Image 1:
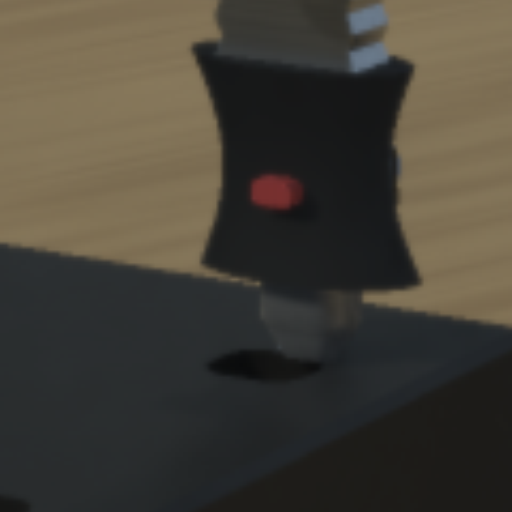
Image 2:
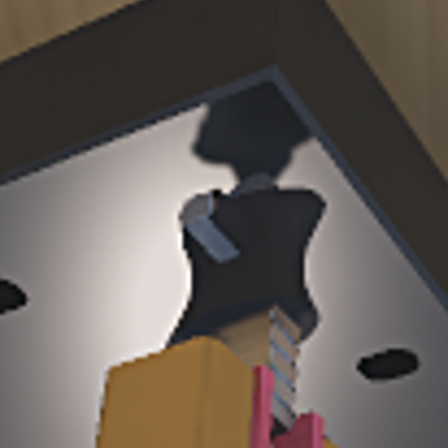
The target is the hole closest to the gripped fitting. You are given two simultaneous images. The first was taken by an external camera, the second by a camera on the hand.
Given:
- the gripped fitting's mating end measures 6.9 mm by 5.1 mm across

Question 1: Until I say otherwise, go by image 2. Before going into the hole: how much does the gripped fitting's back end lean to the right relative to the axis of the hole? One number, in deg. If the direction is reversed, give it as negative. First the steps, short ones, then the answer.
Tip at [256, 185]
20 mm back along its center line: [241, 326]
If it were straight, that would be at [247, 332]
The difference has a component of 6.1 px to the left
At about 10.33 px/mm, that's 6.1 / 10.33 = 0.6 mm
Its back end leans asin(0.6 / 20) = 2° that way, so its tip points to the right
=> -2

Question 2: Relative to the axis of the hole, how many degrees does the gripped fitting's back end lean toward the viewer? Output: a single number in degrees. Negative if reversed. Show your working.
Tip at [256, 185]
20 mm back along its center line: [241, 326]
If it were straight, that would be at [247, 332]
The difference has a component of 5.7 px toward the viewer
At about 6.16 px/mm, that's 5.7 / 6.16 = 0.9 mm
Its back end leans asin(0.9 / 20) = 3° that way, so its tip points away from the viewer
=> 3

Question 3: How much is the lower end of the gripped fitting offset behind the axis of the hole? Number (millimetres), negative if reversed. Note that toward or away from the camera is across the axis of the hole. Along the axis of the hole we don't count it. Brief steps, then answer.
Image 2: tip at [256, 185], hole at [253, 206]
Image 1: tip at [313, 354], hole at [265, 365]
Let g be the gap along the axis, d the offset away from image 2's camera, and s the offset to the right in image 2
s ≈ 0.1 mm
In image 2 it looks -2.3 mm out along the axis: 0.73 g + 0.68 d = -2.3
In image 1 it looks 0.6 mm out along the axis: 0.95 g - 0.11 d - 0.29 s = 0.6
Solving: g = 0.2 mm, d = -3.6 mm
=> -3.6

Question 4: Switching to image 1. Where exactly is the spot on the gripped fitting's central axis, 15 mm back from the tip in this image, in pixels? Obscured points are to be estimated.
[305, 145]

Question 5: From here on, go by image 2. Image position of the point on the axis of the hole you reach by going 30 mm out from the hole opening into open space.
[239, 435]

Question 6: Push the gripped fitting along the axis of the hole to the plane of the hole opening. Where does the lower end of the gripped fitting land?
[256, 184]

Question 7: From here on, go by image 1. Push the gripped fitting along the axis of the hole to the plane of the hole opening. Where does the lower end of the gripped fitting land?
[313, 358]

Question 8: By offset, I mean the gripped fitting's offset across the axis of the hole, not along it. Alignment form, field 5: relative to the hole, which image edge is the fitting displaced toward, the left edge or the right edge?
Right edge

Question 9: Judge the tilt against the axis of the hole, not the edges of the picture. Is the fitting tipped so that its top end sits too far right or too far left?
right
